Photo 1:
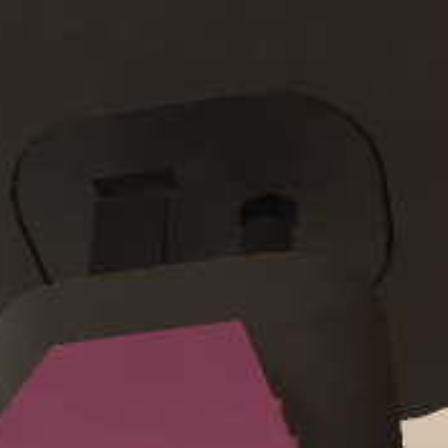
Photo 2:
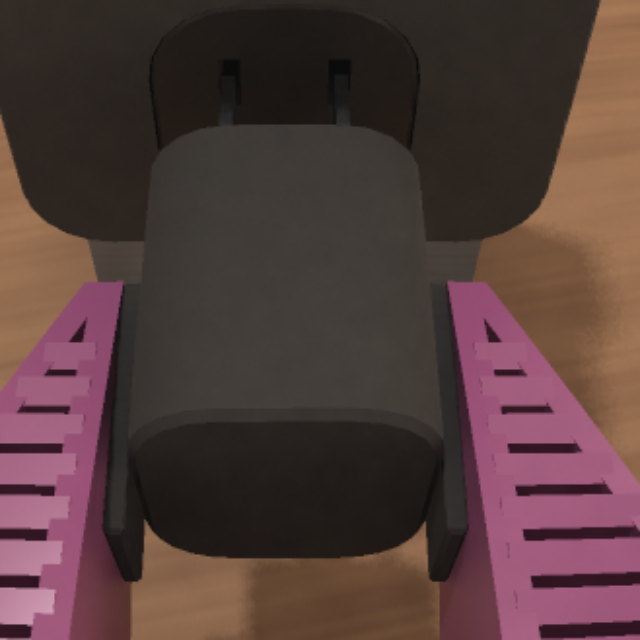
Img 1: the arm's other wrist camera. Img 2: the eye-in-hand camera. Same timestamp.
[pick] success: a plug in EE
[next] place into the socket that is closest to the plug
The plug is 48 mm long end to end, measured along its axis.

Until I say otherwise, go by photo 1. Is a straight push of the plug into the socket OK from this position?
Yes. It's lined up and straight, so guide it straight in.
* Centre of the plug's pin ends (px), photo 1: (202, 240)
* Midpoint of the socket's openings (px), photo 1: (205, 224)
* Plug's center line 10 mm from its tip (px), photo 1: (201, 322)
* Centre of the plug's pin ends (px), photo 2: (284, 123)
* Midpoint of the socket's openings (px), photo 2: (284, 113)
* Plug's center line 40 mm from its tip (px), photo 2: (285, 422)
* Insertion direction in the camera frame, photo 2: [0.00, -0.86, 0.51]
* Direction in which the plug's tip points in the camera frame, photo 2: [0.00, -0.86, 0.51]
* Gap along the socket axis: 2.0 mm
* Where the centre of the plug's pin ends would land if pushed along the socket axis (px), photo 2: (284, 111)
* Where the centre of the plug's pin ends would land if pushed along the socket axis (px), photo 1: (203, 224)
